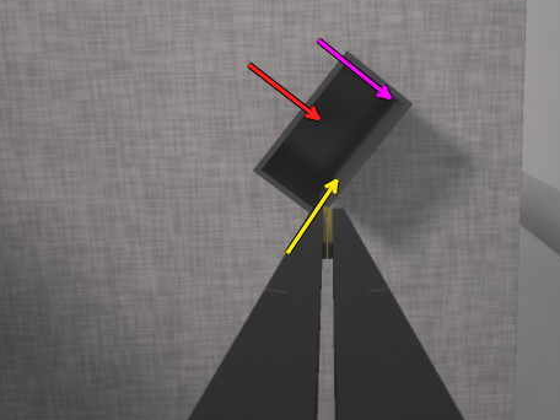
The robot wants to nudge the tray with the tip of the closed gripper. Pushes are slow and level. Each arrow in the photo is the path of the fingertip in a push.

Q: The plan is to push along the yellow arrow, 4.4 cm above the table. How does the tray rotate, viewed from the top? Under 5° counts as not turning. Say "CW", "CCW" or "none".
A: CCW
